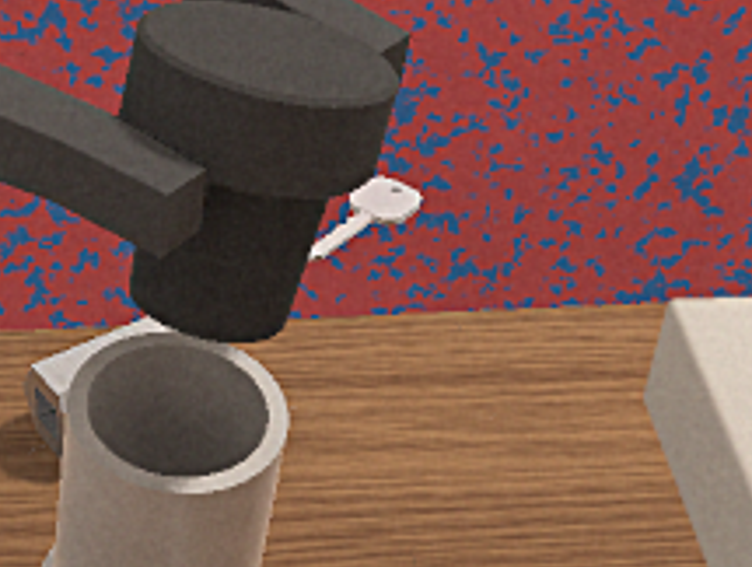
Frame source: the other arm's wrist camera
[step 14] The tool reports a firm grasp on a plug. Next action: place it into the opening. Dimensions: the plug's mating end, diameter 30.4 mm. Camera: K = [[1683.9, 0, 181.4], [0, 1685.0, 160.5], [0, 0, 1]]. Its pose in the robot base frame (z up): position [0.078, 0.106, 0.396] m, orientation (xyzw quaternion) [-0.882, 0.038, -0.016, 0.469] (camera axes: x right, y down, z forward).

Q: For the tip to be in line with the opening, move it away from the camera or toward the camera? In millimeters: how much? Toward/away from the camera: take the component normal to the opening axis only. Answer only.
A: 10 mm toward
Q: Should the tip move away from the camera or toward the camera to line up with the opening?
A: toward
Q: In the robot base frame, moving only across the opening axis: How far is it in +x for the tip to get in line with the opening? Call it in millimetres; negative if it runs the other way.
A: -4
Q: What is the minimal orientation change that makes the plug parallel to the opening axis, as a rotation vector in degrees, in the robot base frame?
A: [13, -7, -2]
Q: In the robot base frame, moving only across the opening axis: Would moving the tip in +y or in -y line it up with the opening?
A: -y
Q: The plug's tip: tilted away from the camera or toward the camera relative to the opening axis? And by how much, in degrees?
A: 14° toward
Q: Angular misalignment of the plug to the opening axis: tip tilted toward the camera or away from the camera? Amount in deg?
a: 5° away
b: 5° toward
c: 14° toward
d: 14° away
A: c
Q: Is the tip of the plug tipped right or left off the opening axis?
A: left
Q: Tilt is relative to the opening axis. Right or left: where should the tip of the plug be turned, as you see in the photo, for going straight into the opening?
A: right
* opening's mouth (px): (177, 408)
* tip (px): (208, 300)
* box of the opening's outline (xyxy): [87, 344, 268, 477]
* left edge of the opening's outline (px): (87, 395)
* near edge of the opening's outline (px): (167, 476)
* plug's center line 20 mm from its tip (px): (233, 195)
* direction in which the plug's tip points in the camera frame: [-0.20, 0.90, 0.39]
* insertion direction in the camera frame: [-0.10, 0.79, 0.60]
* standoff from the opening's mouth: 16 mm
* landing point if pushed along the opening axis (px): (197, 371)
